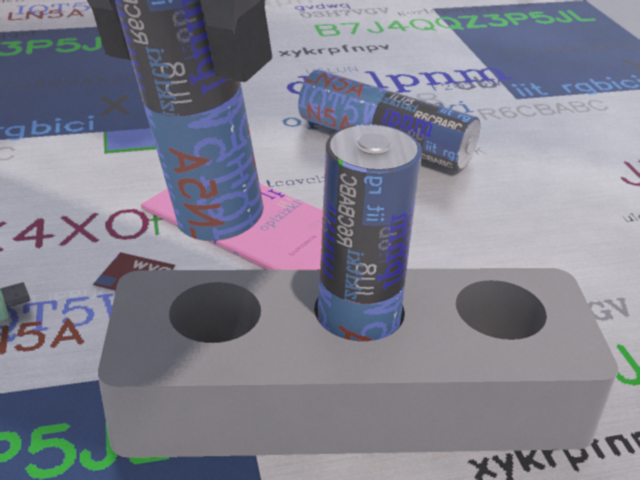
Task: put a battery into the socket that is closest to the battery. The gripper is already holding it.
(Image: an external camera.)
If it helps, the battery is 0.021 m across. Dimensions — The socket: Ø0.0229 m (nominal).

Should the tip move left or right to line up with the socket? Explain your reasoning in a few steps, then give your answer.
Tip at (220,213), socket at (215,311)
Gap along the axis ≈ 25.1 mm
Pushed straight in, it lands at (224,294)
Its miss has a component of 9.5 px right
Scale that way ≈ 3.98 px/mm
Offset = 9.5 / 3.98 = 2.4 mm
=> Left
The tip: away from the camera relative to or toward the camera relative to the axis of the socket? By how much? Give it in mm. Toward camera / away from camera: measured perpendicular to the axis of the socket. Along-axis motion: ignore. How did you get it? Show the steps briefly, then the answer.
Tip at (220,213), socket at (215,311)
Gap along the axis ≈ 25.1 mm
Pushed straight in, it lands at (224,294)
Its miss has a component of 16.6 px away from the camera
Scale that way ≈ 2.59 px/mm
Offset = 16.6 / 2.59 = 6.4 mm
=> 6.4 mm away
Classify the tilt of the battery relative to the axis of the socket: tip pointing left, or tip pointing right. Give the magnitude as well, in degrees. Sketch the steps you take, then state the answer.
Tip at (220,213)
50 mm back along its center line: (174,17)
If it were straight, that would be at (211,9)
The difference has a component of 36.8 px left
At about 5.05 px/mm, that's 36.8 / 5.05 = 7.3 mm
Its tail end leans asin(7.3 / 50) = 8° that way, so its tip points right
=> 8° right
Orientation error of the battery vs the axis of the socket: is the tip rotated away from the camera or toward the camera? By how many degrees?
3° away
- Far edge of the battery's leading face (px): (218,187)
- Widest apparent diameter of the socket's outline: 92 px
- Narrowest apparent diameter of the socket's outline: 61 px
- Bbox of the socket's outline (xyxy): [169, 282, 260, 342]
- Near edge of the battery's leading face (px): (222,241)
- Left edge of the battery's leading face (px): (176,220)
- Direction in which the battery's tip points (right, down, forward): [0.11, 0.76, 0.64]
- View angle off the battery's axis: 53°
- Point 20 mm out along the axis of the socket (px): (211,247)
